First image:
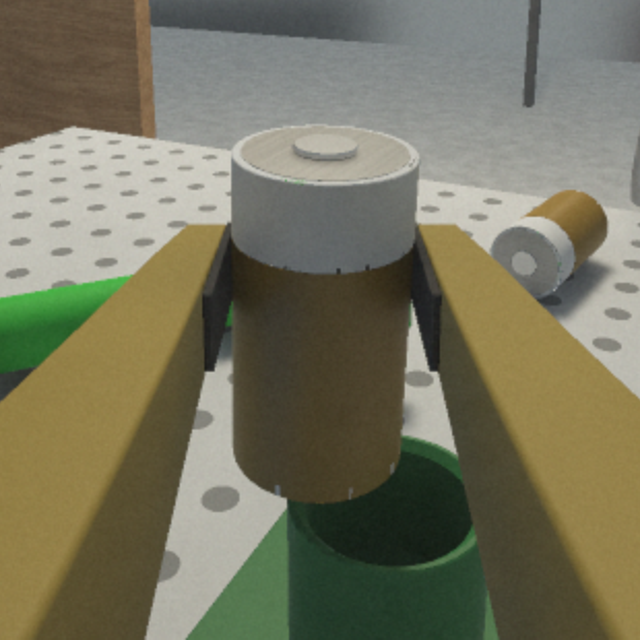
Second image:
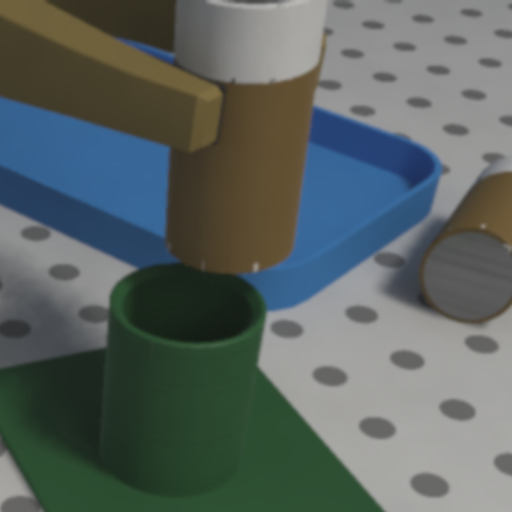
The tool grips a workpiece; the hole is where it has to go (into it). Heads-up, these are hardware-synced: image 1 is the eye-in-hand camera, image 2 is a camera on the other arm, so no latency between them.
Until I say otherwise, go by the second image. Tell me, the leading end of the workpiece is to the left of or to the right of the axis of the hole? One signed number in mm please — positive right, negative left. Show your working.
Bottom at (228, 242), hole at (188, 302)
Gap along the axis ≈ 11.1 mm
Pushed straight in, it lands at (223, 282)
Its miss has a component of 32.1 px right
Scale that way ≈ 3.86 px/mm
Offset = 32.1 / 3.86 = 8.3 mm
Answer: 8.3
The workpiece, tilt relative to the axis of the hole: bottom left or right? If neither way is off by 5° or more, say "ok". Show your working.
Bottom at (228, 242)
50 mm back along its center line: (248, 33)
If it were straight, that would be at (258, 33)
The difference has a component of 10.7 px left
At about 4.47 px/mm, that's 10.7 / 4.47 = 2.4 mm
Its back end leans asin(2.4 / 50) = 3° that way, so its bottom points right
Answer: ok
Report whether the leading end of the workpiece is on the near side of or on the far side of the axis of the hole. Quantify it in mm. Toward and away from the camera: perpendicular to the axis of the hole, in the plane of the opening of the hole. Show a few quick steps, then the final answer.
The second image: bottom at (228, 242), hole at (188, 302)
The first image: bottom at (316, 444), hole at (388, 494)
Let g be the gap along the axis, d the offset away from the second image's camera, and s the offset to the right in the second image
s ≈ 8.3 mm
In the second image it looks 15.5 mm out along the axis: 0.86 g + 0.5 d - 0.01 s = 15.5
In the first image it looks 8.2 mm out along the axis: 0.78 g - 0.39 d + 0.49 s = 8.2
Solving: g = 11.2 mm, d = 11.9 mm
Answer: Far side, 11.9 mm
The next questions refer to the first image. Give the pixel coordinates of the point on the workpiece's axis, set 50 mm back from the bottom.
(323, 208)
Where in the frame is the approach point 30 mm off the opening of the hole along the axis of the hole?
(392, 359)
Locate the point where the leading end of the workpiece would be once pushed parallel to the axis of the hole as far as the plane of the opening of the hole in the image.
(316, 492)
